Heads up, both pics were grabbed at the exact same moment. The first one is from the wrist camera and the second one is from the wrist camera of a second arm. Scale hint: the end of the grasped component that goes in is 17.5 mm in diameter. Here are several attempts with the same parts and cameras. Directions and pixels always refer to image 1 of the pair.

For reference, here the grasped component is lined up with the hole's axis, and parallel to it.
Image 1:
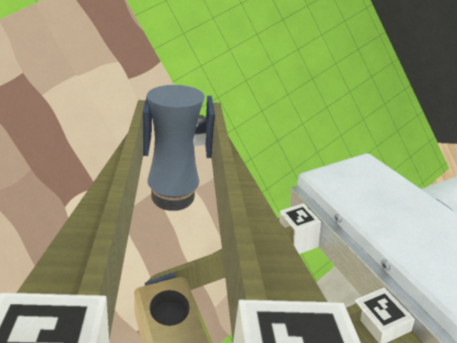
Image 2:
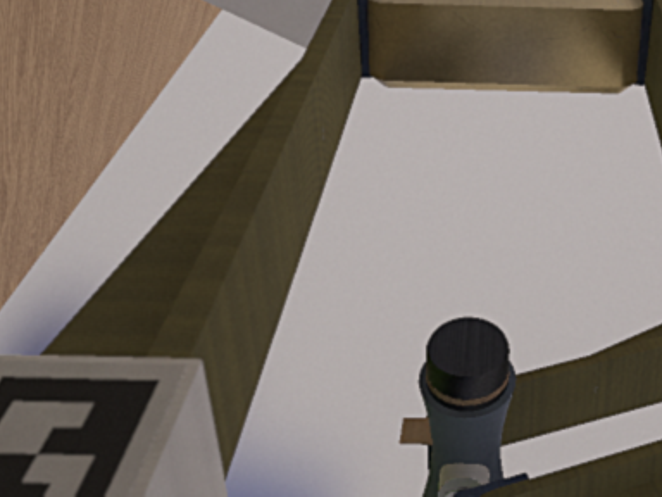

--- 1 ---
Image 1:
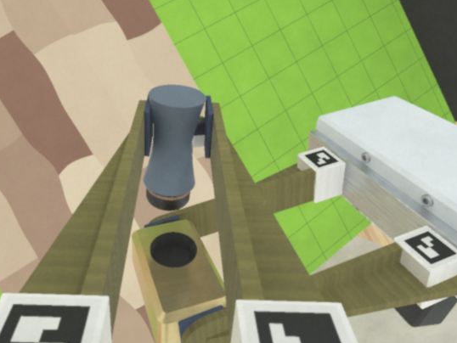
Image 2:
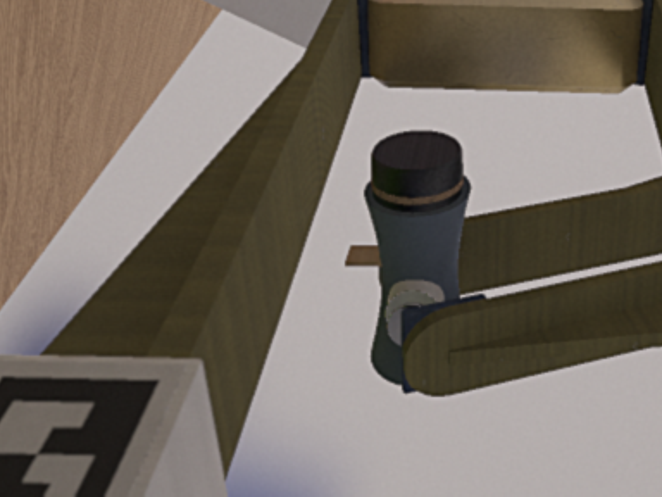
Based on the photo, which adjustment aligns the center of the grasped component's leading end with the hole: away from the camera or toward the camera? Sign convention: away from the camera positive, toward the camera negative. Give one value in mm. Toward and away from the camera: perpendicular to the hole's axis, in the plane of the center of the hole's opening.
-10
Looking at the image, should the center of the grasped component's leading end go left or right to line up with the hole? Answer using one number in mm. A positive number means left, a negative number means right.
-3
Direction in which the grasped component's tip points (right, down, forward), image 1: [-0.09, 0.91, 0.41]
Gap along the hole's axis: 18 mm

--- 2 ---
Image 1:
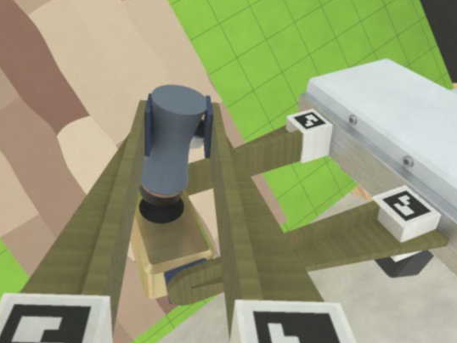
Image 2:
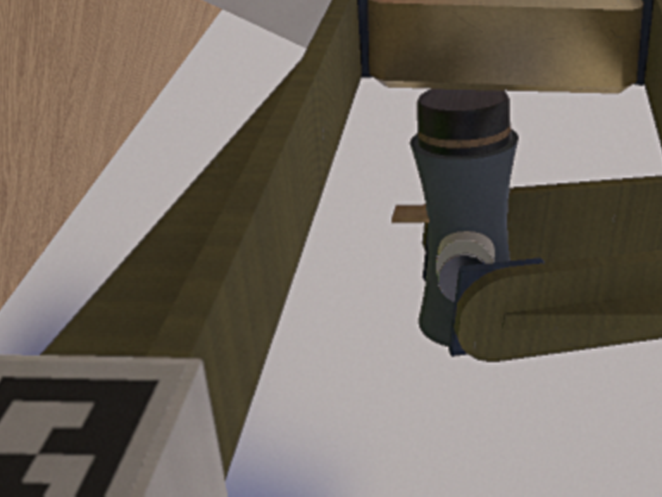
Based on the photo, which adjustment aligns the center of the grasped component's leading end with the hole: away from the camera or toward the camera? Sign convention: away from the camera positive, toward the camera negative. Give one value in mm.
-2
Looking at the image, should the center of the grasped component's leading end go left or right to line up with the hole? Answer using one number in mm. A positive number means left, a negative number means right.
-1
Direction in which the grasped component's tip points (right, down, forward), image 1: [-0.19, 0.85, 0.49]
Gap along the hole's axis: 7 mm

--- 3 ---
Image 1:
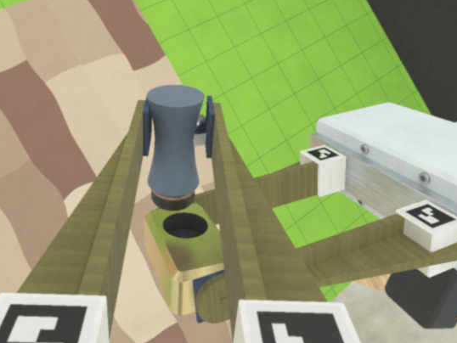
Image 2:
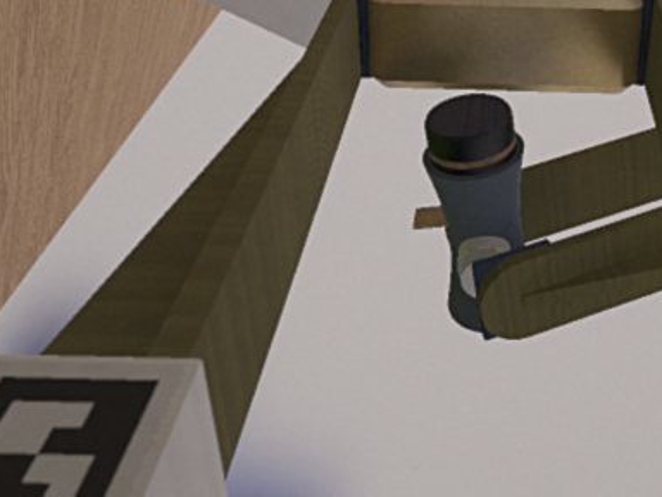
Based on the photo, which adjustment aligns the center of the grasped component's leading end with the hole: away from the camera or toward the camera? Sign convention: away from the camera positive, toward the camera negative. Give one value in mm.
1
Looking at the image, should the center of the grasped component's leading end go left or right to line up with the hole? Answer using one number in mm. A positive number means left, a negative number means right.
-5
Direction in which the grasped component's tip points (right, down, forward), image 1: [-0.03, 0.91, 0.41]
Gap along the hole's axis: 13 mm

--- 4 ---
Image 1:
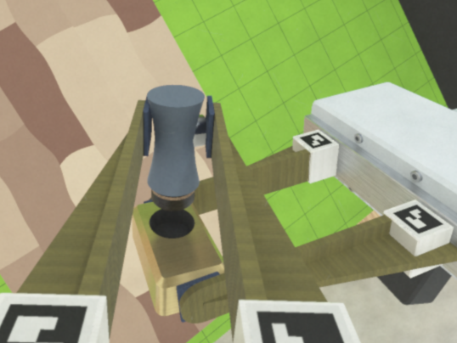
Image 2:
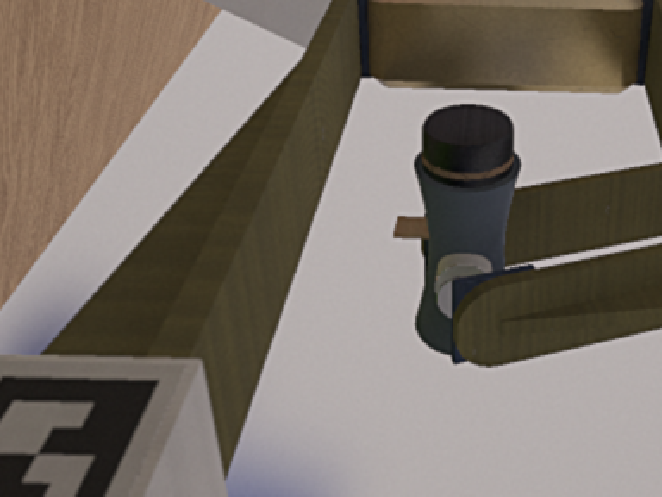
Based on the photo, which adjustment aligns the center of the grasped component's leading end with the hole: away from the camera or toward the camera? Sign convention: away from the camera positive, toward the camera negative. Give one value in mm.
-1
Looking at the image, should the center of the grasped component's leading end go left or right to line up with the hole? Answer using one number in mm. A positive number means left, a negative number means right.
0
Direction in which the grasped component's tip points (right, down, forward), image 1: [-0.03, 0.91, 0.41]
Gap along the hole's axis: 12 mm

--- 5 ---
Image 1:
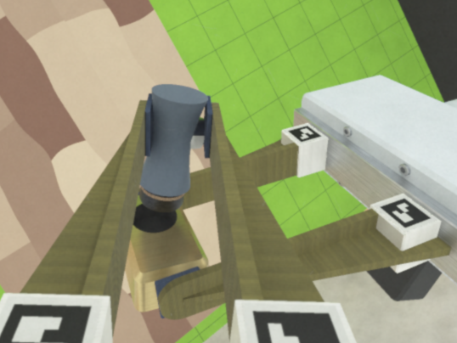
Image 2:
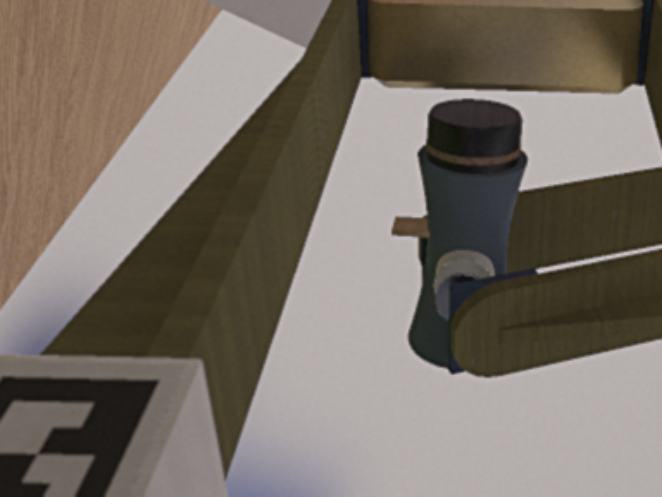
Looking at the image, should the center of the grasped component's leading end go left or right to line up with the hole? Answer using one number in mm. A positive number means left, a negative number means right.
3
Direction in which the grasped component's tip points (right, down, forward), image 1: [-0.17, 0.93, 0.33]
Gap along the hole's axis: 8 mm
